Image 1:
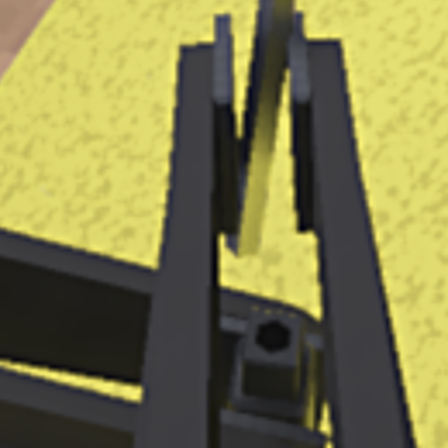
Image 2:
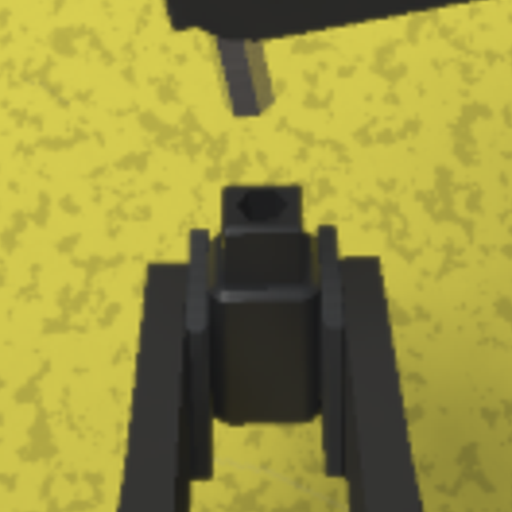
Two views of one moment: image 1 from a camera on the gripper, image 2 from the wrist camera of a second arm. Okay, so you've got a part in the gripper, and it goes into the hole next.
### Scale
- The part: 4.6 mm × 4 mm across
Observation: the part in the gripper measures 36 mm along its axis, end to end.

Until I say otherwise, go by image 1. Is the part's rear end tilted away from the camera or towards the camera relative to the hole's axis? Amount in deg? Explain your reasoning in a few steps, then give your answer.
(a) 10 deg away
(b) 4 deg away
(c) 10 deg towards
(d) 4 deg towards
If it were straight, the part would be seen about 39° from end-on
It's seen about 49° from end-on
Its rear end leans 49 - 39 = 10° away from the camera, so its leading end points towards the camera
=> a

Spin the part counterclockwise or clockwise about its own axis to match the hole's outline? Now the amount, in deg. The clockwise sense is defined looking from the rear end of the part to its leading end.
7 deg counterclockwise

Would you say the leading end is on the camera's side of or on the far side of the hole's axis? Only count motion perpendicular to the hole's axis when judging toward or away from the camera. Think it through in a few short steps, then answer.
Image 1: leading end at [241, 246], hole at [273, 336]
Image 2: leading end at [250, 106], hole at [262, 205]
Let g be the gap along the axis, d the offset away from image 1's camera, and s the offset to the right in image 1
s ≈ -3.9 mm
In image 1 it looks 9.6 mm out along the axis: 0.59 g + 0.81 d + 0.01 s = 9.6
In image 2 it looks 8.5 mm out along the axis: 0.77 g - 0.09 d + 0.63 s = 8.5
Solving: g = 14.4 mm, d = 1.4 mm
=> far side
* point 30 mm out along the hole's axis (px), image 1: [276, 162]
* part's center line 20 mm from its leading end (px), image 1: [262, 105]
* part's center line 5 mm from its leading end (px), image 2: [239, 57]
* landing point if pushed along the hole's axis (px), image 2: [254, 233]
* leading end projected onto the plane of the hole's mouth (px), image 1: [241, 326]

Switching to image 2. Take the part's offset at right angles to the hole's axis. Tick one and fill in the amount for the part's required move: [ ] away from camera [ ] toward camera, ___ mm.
Away from camera, 4.0 mm
